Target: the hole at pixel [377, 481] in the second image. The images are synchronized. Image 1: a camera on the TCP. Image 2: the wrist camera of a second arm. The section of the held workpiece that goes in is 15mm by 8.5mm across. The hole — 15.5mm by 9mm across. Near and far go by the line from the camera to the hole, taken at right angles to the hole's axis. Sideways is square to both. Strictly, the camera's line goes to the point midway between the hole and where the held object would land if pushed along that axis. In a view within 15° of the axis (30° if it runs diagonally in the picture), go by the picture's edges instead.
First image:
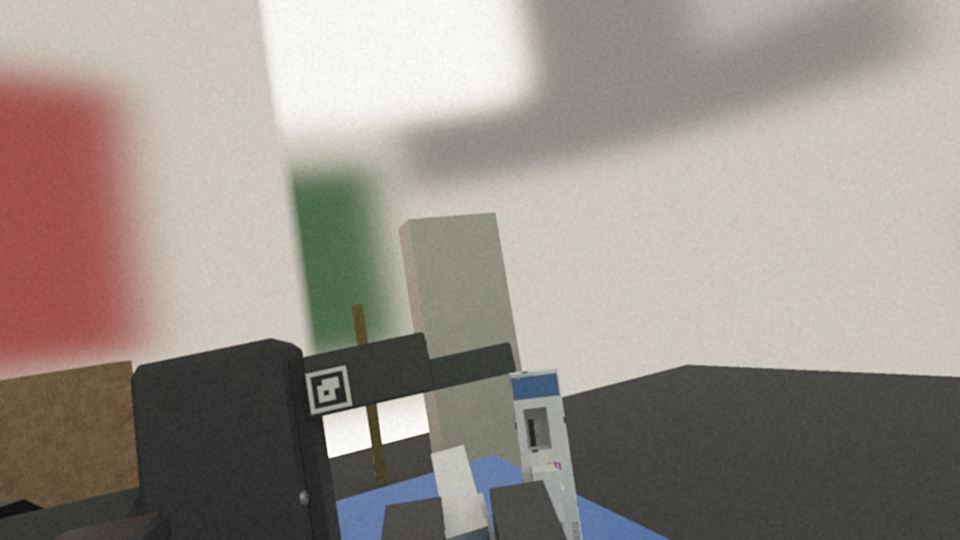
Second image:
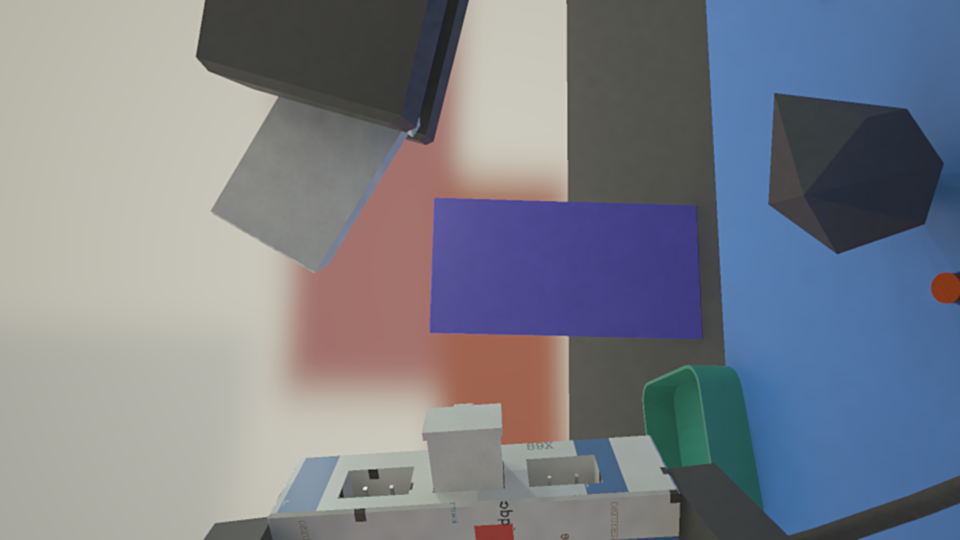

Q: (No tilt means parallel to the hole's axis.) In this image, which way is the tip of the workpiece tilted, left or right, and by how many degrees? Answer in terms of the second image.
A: Left, 39 degrees

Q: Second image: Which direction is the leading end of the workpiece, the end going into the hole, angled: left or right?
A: left

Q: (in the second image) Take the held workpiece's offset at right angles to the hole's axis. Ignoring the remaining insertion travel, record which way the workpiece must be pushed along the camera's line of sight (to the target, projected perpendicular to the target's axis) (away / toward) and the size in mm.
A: Away, 24.2 mm

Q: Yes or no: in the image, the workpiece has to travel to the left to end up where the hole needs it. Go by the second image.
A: No

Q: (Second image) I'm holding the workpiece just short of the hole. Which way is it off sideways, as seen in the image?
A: Left.
